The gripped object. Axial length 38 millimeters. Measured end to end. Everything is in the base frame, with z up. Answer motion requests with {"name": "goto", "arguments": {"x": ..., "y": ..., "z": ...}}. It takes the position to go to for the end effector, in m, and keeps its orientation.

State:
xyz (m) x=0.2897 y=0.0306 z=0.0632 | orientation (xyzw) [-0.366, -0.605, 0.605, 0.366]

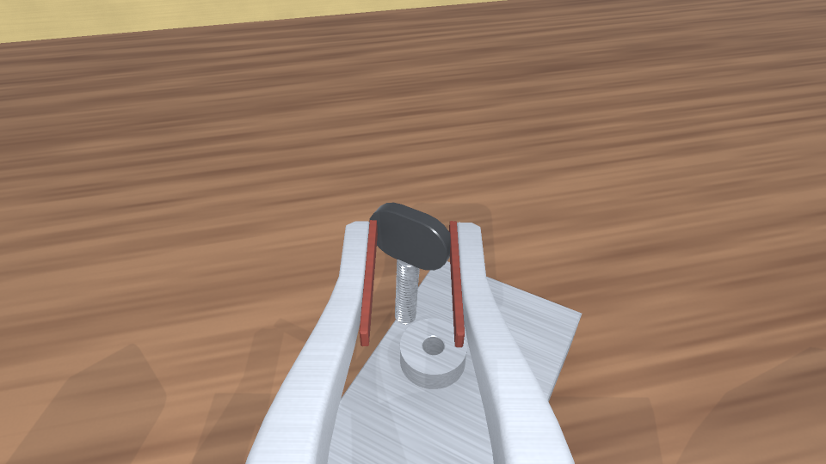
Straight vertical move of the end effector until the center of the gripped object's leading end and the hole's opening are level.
{"name": "goto", "arguments": {"x": 0.2897, "y": 0.0306, "z": 0.0499}}
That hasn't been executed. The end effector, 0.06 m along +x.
{"name": "goto", "arguments": {"x": 0.3497, "y": 0.0306, "z": 0.0632}}
